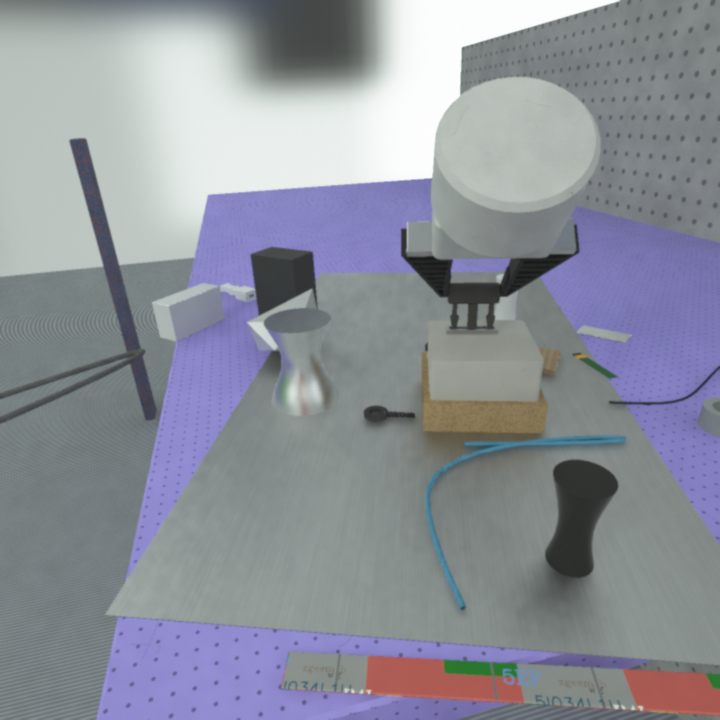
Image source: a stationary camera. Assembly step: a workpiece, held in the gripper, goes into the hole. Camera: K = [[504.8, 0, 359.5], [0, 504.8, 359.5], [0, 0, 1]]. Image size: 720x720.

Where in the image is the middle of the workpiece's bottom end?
(471, 327)
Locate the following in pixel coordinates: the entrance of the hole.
(471, 327)
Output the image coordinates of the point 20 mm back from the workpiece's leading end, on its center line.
(473, 303)
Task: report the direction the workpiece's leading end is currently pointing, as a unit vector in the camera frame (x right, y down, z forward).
[0.04, 0.90, 0.44]
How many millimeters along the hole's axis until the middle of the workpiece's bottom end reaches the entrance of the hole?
0.2 mm
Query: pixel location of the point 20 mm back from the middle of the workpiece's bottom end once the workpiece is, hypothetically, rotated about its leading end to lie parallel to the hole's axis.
(473, 303)
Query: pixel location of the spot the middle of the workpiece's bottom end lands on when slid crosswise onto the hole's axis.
(471, 327)
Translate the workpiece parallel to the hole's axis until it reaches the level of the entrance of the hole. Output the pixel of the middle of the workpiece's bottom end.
(471, 327)
